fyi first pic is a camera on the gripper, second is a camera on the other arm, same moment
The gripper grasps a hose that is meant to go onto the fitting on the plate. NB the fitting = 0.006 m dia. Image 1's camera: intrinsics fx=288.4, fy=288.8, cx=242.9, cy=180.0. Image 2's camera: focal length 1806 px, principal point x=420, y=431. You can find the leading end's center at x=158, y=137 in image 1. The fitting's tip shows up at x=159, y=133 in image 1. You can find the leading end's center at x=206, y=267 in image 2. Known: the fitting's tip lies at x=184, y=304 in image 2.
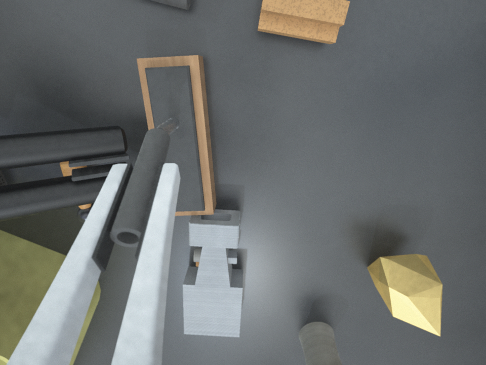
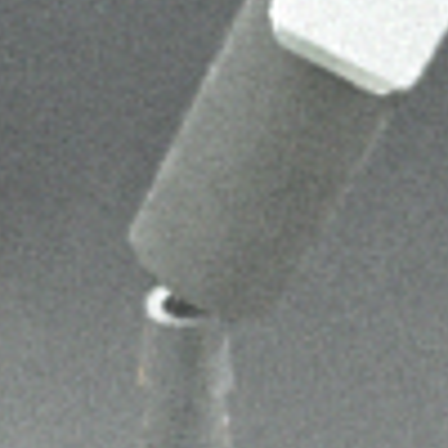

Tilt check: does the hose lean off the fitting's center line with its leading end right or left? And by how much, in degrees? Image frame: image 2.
left, 23.9°
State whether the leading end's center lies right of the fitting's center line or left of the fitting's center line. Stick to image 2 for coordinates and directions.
right
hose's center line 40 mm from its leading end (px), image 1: x=135, y=212
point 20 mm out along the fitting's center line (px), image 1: x=143, y=144
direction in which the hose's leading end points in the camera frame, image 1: [-0.03, -0.70, 0.71]
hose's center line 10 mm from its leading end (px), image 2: x=276, y=138
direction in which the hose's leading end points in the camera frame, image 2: [-0.47, 0.70, 0.53]
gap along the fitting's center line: 3.0 mm
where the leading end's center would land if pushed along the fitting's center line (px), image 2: x=206, y=306
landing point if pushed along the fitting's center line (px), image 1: x=160, y=136
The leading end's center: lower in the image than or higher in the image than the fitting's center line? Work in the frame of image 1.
lower
